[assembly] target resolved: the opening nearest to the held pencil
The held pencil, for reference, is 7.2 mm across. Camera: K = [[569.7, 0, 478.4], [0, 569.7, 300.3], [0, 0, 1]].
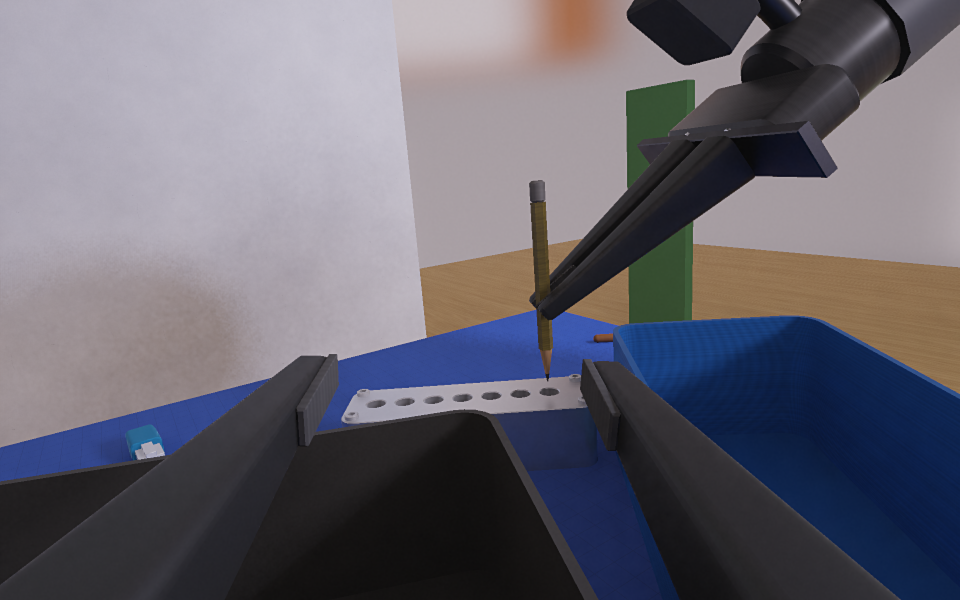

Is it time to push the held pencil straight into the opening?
Yes. It's lined up and straight, so slide it straight in.
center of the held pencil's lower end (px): (547, 381)
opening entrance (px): (549, 391)
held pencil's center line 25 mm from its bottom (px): (545, 332)
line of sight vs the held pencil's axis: 67.8°
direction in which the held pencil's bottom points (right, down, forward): [0.08, 0.97, 0.24]
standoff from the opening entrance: 5.2 mm
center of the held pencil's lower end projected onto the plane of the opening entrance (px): (548, 391)
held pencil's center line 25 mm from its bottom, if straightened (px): (545, 332)
